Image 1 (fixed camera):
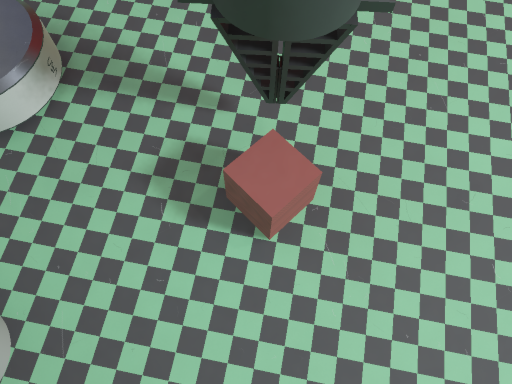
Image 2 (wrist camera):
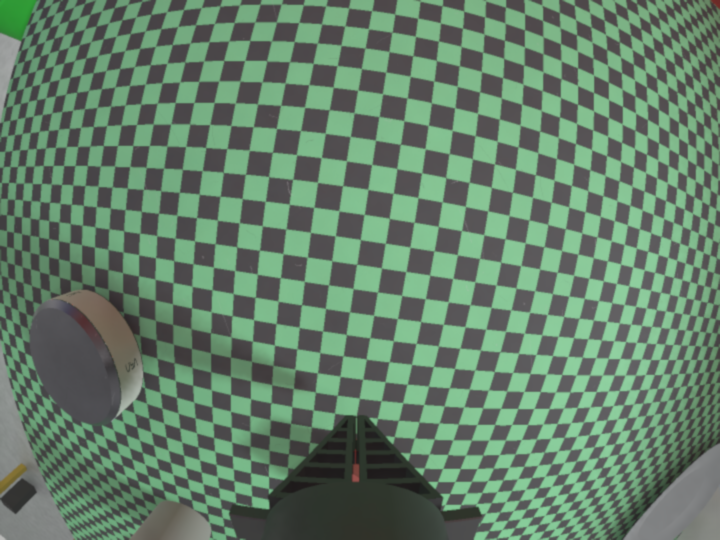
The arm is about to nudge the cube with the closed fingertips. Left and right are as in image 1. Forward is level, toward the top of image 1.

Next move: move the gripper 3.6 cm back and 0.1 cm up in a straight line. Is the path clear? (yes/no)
no
